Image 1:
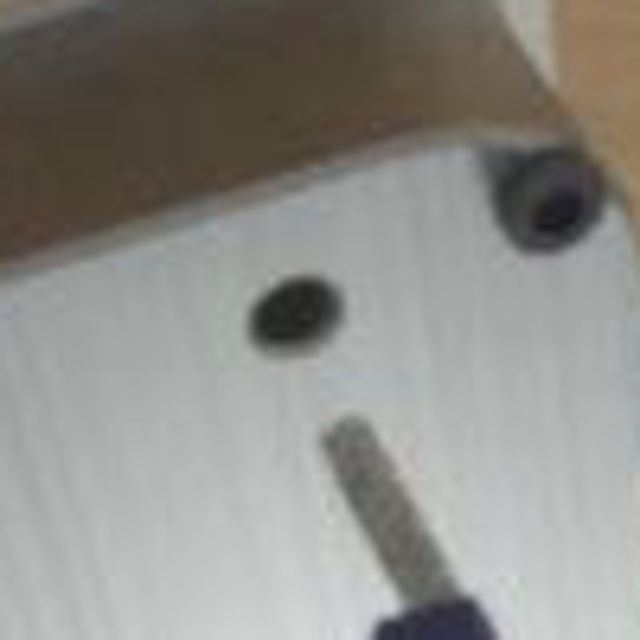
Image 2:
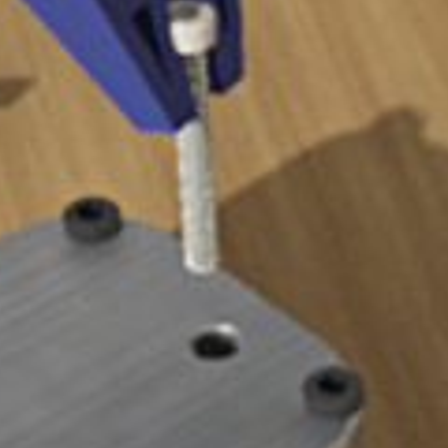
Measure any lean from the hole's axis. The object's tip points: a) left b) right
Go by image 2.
a
